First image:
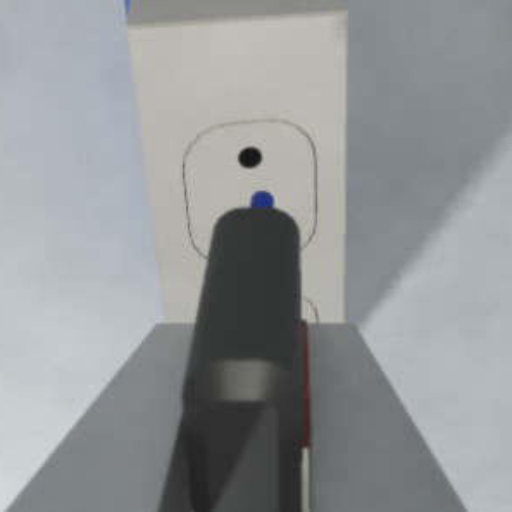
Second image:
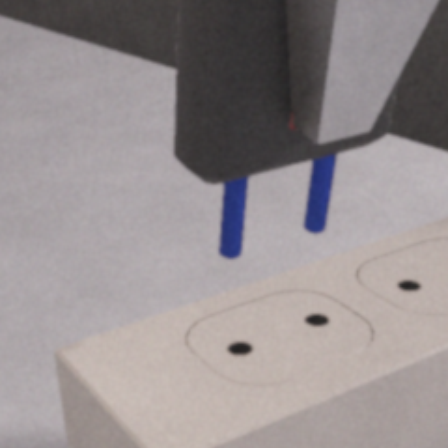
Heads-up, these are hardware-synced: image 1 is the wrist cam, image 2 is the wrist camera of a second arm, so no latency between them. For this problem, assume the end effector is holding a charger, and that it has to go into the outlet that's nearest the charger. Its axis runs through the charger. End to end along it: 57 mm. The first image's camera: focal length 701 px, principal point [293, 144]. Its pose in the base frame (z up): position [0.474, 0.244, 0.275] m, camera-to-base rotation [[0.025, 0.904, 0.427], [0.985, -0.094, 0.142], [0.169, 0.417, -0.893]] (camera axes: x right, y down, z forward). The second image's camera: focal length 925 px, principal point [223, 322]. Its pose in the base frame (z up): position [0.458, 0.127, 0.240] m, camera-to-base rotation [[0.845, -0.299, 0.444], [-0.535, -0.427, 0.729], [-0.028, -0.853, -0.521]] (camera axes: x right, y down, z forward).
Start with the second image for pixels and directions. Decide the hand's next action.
Swing the charger's tail end 6 degrees left and 8 degrees away from the camera, pivoting on its tip. Shift the charger 1.3 mm right and 1.3 mm away from the camera. Then guide it straight in.
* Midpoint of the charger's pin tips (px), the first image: [263, 242]
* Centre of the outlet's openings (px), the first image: [252, 196]
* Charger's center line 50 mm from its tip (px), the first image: [248, 459]
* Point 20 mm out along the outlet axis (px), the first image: [264, 245]
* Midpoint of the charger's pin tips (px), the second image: [273, 241]
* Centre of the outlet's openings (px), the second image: [279, 334]
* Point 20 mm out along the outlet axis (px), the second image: [279, 245]
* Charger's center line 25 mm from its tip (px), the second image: [287, 121]
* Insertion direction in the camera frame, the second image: [0.03, 0.85, 0.52]
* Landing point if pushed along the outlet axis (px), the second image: [273, 337]
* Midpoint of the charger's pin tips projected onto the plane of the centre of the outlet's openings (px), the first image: [250, 189]
